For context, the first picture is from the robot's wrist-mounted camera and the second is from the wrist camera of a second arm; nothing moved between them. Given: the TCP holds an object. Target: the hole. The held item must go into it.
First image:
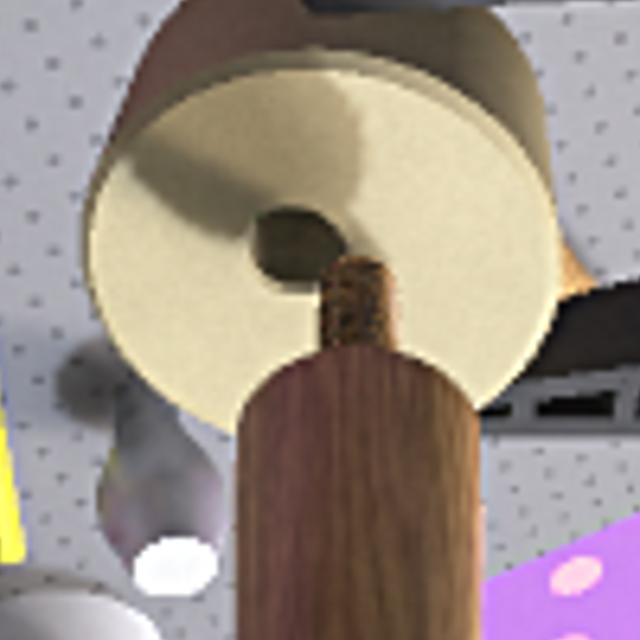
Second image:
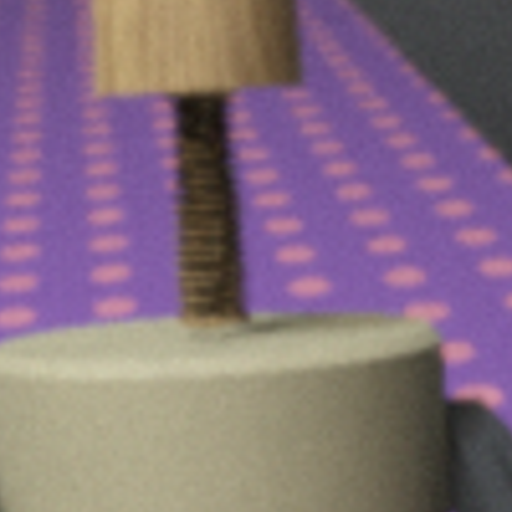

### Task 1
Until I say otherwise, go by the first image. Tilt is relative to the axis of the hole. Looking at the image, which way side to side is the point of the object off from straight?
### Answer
Left
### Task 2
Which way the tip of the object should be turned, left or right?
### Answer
It should be turned to the right.
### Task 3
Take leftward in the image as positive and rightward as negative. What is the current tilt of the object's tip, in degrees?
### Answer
3°
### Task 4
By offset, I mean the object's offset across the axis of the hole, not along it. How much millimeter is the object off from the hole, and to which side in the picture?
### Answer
6.8 mm to the right
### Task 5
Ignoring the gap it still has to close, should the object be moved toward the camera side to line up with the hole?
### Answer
Yes
